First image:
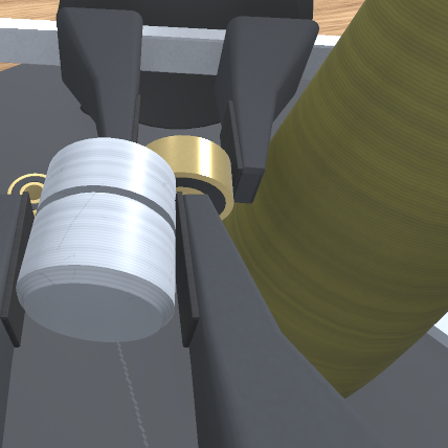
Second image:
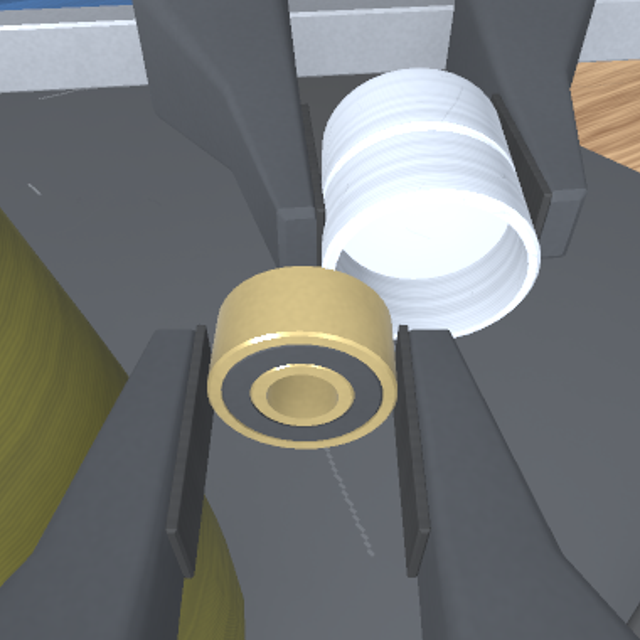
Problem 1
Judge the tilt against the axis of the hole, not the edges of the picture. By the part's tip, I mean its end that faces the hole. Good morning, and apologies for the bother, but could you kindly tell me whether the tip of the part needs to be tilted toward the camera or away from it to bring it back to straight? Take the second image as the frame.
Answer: Toward
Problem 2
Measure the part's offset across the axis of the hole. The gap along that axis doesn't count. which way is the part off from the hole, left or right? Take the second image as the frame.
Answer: left
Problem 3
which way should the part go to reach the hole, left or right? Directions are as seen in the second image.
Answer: right
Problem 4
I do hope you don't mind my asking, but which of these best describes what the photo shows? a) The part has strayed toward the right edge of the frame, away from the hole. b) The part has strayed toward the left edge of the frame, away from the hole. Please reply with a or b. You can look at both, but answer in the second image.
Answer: b
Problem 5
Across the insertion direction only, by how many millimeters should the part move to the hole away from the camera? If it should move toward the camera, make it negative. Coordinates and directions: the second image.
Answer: -5.7 mm
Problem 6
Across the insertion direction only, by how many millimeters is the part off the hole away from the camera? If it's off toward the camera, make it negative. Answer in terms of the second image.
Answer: +5.7 mm
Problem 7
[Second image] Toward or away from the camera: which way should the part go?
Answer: Toward the camera
